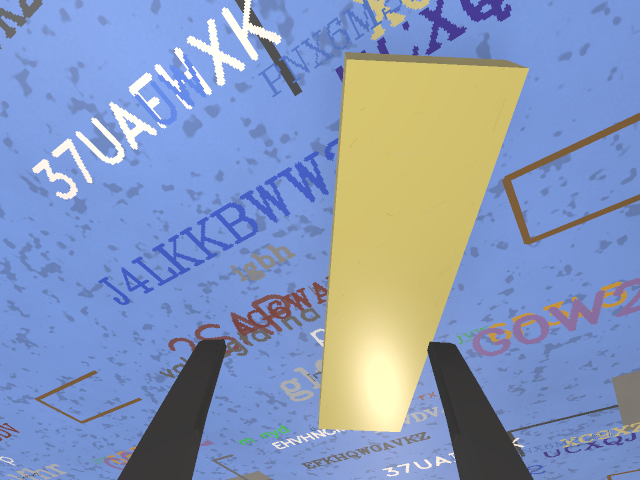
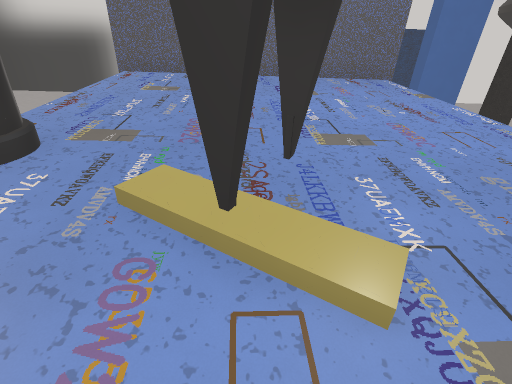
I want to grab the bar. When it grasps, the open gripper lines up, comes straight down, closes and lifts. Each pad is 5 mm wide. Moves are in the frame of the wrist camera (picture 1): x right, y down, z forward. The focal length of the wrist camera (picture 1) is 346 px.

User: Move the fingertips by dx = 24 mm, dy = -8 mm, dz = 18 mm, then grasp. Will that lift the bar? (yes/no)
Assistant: yes

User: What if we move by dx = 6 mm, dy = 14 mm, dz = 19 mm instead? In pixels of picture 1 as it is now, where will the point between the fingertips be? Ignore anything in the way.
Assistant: (340, 366)
